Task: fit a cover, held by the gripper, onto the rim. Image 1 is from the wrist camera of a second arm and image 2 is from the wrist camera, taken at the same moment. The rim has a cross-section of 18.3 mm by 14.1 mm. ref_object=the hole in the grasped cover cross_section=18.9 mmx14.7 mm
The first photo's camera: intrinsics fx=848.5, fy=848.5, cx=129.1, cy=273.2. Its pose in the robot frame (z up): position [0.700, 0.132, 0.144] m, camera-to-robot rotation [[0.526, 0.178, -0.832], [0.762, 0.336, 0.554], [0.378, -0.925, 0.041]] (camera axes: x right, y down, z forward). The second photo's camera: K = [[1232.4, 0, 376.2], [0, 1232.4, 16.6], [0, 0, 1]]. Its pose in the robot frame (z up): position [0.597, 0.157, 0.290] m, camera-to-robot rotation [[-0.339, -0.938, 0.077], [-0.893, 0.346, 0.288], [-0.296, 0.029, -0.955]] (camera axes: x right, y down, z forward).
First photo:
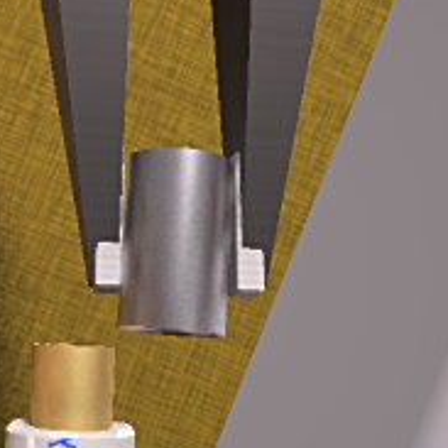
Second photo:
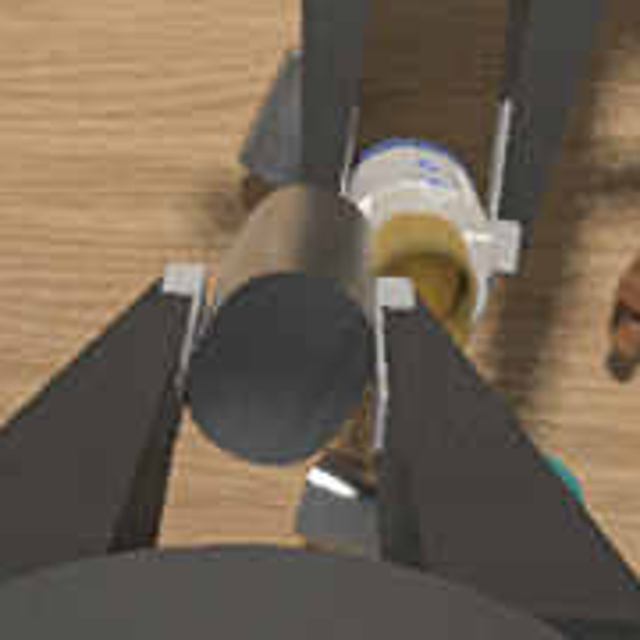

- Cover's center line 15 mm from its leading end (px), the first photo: (177, 247)
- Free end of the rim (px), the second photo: (420, 309)
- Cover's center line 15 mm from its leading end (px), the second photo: (290, 312)
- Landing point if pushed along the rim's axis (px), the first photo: (170, 349)
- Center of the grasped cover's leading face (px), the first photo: (171, 333)
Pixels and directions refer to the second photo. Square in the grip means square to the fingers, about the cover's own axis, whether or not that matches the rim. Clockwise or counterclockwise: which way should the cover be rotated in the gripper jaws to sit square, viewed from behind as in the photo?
Counterclockwise
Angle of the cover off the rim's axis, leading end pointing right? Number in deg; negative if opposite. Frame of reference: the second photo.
+2
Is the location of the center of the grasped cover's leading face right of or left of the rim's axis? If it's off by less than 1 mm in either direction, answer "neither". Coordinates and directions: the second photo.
Left
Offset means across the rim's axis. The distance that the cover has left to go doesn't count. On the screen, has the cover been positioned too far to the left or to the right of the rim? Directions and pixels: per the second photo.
It has been positioned too far to the left.
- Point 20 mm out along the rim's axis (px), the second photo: (432, 373)
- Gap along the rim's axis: 3 mm
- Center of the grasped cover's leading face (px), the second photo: (299, 265)
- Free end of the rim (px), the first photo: (74, 344)
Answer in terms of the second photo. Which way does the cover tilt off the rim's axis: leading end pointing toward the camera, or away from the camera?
Toward
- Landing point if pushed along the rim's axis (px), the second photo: (300, 258)
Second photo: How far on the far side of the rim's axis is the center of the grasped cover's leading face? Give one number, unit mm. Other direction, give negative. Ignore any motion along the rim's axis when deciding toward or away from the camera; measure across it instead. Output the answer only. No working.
-8
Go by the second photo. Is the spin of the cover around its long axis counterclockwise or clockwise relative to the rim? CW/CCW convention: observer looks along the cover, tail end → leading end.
Clockwise
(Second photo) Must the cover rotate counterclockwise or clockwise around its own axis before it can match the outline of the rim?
Counterclockwise
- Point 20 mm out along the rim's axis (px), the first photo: (79, 232)
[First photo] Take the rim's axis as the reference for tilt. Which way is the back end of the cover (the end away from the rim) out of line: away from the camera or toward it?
Away from the camera
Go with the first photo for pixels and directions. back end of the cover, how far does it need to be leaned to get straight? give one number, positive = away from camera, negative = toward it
-2°
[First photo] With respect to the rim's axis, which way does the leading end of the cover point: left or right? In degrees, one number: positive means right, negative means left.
-2
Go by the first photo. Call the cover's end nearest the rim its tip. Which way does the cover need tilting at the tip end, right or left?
Right
